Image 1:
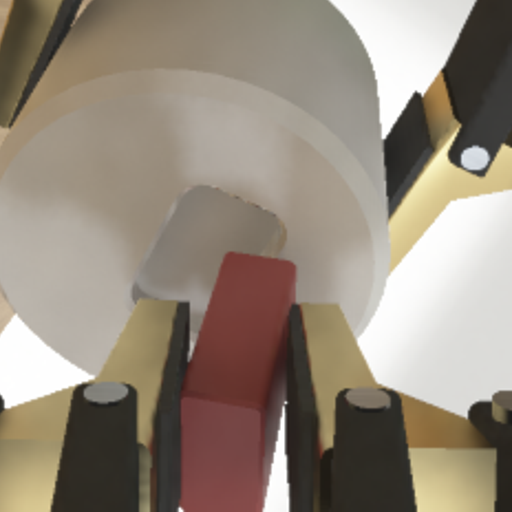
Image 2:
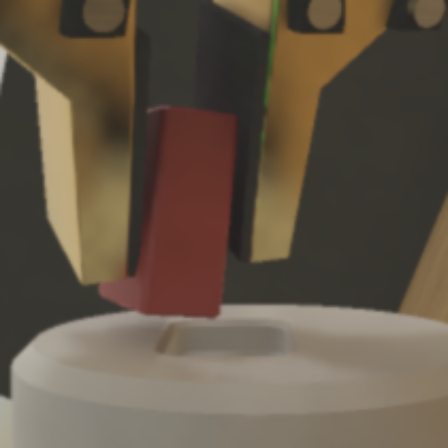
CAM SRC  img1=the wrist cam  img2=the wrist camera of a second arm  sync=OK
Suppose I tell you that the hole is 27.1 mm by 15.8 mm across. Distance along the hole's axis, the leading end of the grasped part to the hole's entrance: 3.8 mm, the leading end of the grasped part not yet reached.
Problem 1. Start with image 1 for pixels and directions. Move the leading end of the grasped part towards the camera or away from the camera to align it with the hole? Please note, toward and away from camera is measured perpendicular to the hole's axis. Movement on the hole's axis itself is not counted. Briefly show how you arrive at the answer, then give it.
Image 1: leading end at [259, 312], hole at [203, 267]
Image 2: leading end at [155, 306], hole at [228, 335]
Let g be the gap along the axis, d the offset away from image 1's camera, and s the offset to the right in image 1
s ≈ 9.3 mm
In image 1 it looks 4.6 mm out along the axis: 0.67 g + 0.74 d - 0.04 s = 4.6
In image 2 it looks 3.8 mm out along the axis: 0.99 g + 0.16 d - 0.05 s = 3.8
Solving: g = 3.8 mm, d = 3.3 mm
So: Towards
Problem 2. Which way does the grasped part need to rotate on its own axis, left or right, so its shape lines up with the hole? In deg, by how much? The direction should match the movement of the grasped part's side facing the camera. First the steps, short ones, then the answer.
Across its leading end, its midline runs from [227, 306] to [291, 317]
Matched to the hole, that would run from [230, 297] to [287, 327]
So it's rolled about 24° left
So: Right, 24°
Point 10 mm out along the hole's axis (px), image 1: [193, 316]
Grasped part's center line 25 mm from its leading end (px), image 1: [221, 457]
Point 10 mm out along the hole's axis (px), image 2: [228, 260]
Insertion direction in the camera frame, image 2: [0.00, 1.00, -0.04]
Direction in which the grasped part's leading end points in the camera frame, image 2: [-0.09, 0.99, -0.09]
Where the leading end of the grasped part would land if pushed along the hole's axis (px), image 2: [155, 335]
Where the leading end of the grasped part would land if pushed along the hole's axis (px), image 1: [261, 293]
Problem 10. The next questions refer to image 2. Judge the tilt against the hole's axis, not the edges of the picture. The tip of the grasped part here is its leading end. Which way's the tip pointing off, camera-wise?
Toward the camera.
